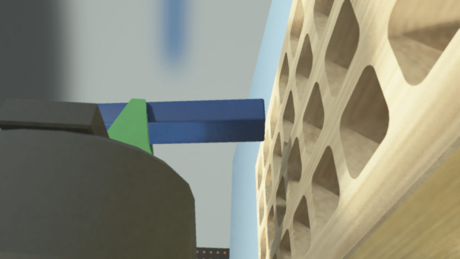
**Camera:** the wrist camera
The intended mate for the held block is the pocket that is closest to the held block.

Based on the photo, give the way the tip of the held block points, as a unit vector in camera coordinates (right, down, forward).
[1.00, -0.03, -0.05]

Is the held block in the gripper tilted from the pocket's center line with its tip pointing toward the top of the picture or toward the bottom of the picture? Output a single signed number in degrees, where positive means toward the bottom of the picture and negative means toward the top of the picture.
-5

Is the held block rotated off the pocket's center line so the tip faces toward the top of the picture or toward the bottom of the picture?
Up

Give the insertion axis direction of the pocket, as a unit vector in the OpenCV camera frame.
[1.00, 0.05, 0.04]

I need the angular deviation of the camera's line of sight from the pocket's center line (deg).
78

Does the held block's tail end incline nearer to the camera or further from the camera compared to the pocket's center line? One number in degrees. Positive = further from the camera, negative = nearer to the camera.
+5

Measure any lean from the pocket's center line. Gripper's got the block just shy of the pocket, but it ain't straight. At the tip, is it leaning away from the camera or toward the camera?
Toward

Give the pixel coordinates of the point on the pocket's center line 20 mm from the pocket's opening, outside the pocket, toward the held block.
[238, 116]

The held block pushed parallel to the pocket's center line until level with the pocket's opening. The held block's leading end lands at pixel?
[290, 121]

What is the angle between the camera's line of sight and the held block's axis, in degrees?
87

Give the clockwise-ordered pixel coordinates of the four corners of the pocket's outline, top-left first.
[291, 85], [295, 118], [285, 150], [281, 119]

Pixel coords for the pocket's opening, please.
[288, 118]

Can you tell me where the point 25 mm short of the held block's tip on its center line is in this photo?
[201, 122]

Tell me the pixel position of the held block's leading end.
[264, 120]

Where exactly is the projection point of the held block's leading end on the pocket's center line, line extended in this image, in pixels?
[263, 117]
